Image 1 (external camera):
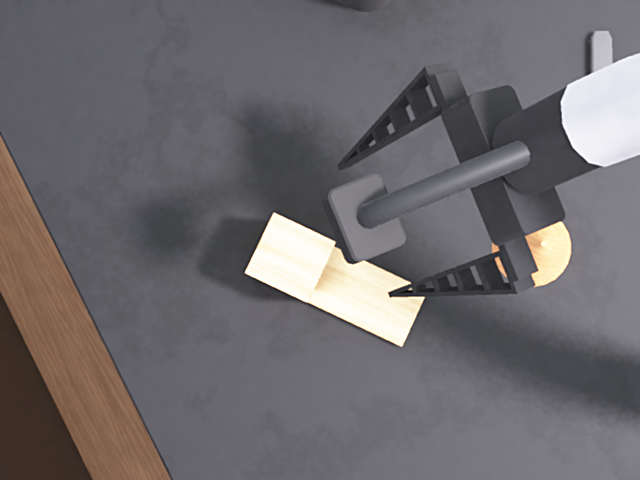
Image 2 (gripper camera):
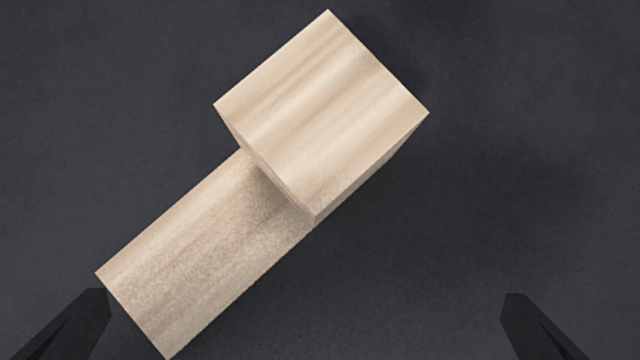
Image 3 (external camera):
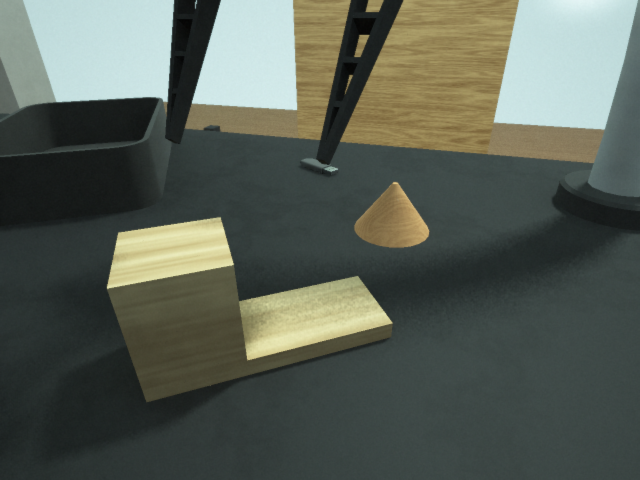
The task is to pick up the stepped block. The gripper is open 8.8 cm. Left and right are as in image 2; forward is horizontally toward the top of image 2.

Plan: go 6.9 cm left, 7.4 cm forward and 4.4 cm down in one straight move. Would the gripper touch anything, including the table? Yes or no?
Yes
